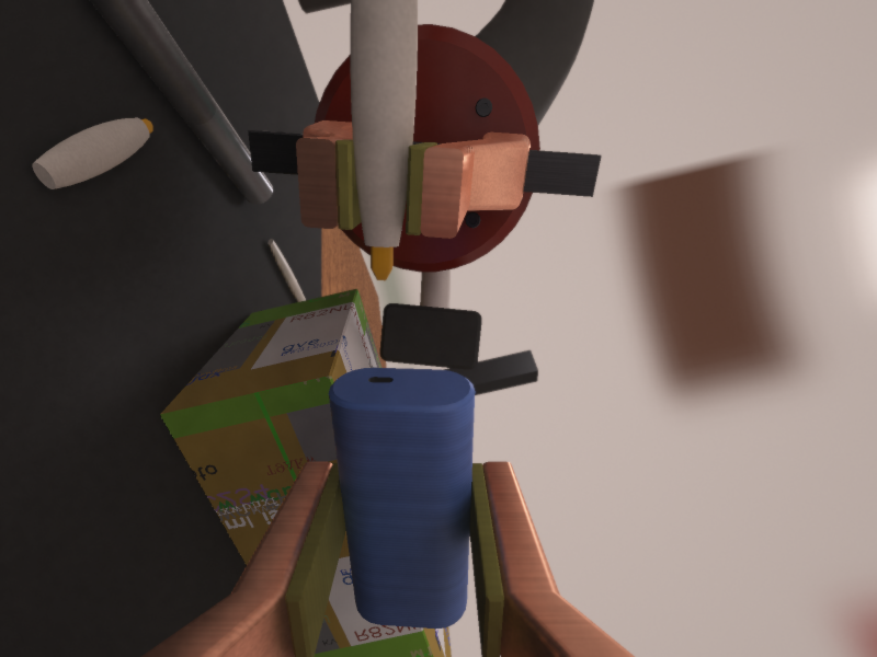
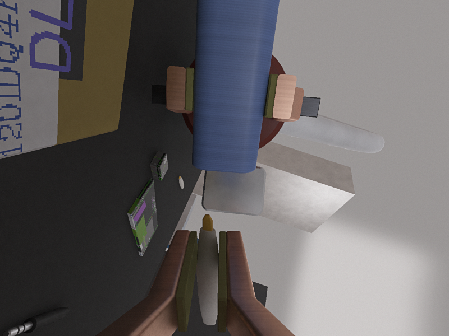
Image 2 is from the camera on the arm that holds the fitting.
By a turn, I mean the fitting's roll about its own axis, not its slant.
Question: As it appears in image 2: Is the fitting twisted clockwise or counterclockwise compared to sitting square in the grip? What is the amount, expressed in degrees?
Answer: clockwise, 12 deg
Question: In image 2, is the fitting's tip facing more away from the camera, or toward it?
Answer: toward
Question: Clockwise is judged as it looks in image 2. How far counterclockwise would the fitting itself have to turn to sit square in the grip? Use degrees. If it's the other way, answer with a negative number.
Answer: +12
